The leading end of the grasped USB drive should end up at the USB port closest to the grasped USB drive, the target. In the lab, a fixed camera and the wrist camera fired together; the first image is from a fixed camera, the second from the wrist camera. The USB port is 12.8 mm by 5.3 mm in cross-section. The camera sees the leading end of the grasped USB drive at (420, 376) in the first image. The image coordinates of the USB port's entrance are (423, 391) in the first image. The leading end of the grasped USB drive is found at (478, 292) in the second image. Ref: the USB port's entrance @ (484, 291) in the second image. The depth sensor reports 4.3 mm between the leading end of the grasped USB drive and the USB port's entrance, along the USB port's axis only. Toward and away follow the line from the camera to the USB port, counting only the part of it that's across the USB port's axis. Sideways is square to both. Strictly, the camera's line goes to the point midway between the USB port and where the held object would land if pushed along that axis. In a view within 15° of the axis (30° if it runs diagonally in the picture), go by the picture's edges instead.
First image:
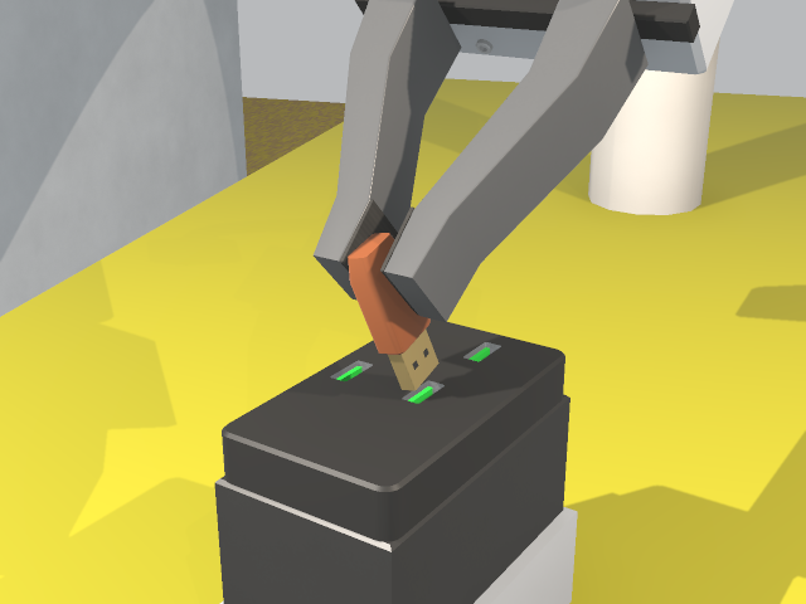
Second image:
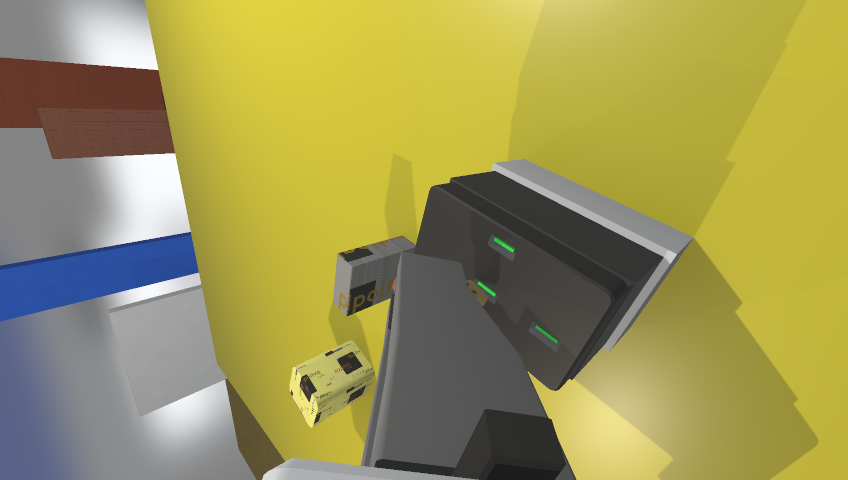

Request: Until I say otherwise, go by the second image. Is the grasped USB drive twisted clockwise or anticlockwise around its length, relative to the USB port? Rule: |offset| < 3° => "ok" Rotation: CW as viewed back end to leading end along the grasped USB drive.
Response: ok
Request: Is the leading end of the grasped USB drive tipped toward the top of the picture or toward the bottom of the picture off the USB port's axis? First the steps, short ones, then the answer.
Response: Leading end at (478, 292)
10 mm back along its center line: (460, 292)
If it were straight, that would be at (462, 300)
The difference has a component of 8.5 px toward the top of the picture
At about 2.53 px/mm, that's 8.5 / 2.53 = 3.4 mm
Its back end leans asin(3.4 / 10) = 20° that way, so its leading end points toward the bottom of the picture
Final answer: Down
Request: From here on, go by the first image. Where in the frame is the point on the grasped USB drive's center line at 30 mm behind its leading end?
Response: (381, 276)
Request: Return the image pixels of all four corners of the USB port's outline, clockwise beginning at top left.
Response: (400, 398), (428, 380), (445, 385), (418, 404)
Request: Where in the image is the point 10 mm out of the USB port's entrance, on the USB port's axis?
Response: (423, 356)
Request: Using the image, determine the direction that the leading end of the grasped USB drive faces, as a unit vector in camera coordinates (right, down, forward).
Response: [0.33, 0.84, 0.44]
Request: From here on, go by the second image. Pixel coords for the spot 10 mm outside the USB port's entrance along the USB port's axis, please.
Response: (470, 298)
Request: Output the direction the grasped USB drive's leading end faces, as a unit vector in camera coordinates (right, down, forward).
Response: [0.80, 0.11, 0.59]
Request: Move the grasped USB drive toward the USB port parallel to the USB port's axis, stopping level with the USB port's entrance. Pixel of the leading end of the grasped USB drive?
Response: (484, 289)
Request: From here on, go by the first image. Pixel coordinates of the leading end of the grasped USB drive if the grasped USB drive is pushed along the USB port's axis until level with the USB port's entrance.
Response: (420, 392)
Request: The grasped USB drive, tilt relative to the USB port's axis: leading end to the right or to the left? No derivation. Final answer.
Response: Right
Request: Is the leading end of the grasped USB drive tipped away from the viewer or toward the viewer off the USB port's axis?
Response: Away
